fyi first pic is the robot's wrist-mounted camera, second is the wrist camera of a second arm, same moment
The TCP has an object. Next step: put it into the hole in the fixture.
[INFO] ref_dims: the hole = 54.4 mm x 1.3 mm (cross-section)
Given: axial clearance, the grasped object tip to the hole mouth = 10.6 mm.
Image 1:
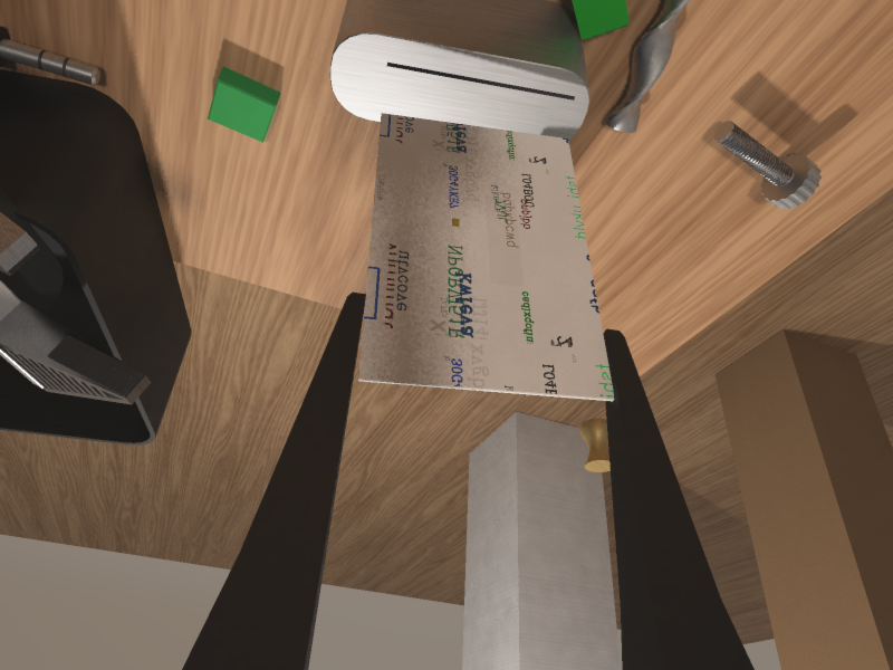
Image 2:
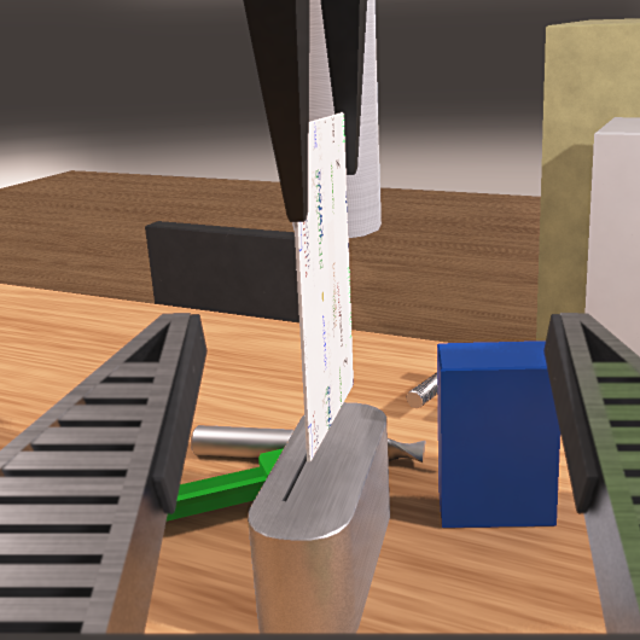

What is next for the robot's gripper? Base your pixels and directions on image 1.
Tilt the object's tail end 3° left, pivoting on its tip. Move the object 1.3 mm right and 7.4 mm toward the camera. Then push it straight in.
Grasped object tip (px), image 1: [476, 126]
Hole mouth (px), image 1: [482, 81]
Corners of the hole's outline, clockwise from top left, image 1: [391, 62], [571, 95], [570, 99], [390, 66]
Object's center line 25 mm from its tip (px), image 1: [479, 187]
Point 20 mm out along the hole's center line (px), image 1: [480, 125]
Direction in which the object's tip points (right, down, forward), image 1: [-0.01, -0.82, 0.57]
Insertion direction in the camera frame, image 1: [0.05, -0.82, 0.58]
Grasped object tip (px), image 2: [332, 419]
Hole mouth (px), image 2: [309, 450]
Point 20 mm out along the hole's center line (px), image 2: [305, 389]
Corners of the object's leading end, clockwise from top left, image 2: [349, 386], [352, 386], [311, 460], [308, 459]
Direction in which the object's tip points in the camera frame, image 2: [0.03, 0.96, 0.27]
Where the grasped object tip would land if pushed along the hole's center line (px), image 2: [334, 451]
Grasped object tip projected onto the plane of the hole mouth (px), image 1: [477, 104]
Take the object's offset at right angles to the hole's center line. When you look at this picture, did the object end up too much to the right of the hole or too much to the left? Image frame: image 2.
right
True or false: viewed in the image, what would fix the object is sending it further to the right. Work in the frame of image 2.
False
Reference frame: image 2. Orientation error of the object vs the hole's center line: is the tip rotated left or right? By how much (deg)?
Left, 1°
